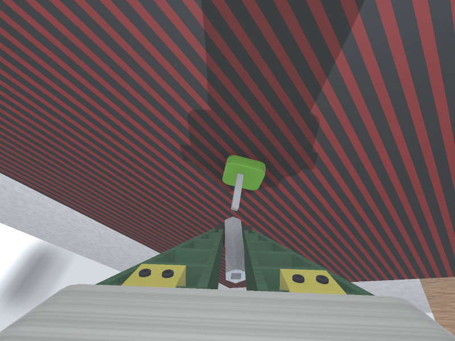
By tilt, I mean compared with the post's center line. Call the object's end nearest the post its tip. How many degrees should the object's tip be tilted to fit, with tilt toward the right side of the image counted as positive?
9°
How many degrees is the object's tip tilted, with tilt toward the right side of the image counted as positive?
-9°
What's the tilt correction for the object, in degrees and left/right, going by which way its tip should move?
9° right
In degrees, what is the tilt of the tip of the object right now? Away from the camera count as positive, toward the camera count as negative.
+18°
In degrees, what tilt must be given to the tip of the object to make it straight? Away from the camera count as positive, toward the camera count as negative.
-18°
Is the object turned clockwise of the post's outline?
No.
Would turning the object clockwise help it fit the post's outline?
Yes.
